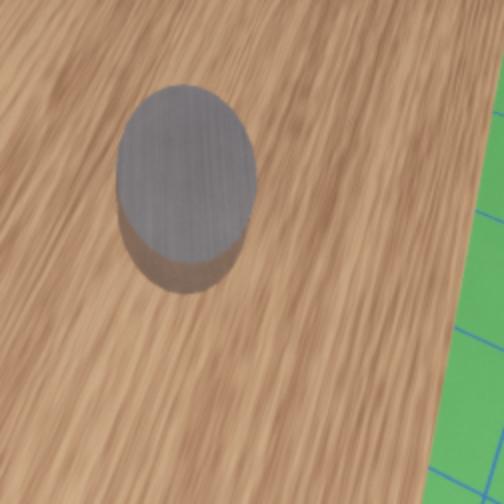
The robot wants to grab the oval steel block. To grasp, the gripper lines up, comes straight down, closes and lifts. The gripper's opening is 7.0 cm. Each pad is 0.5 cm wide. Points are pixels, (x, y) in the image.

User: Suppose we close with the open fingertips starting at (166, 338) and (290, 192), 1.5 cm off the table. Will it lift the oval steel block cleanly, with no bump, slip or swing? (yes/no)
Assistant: no
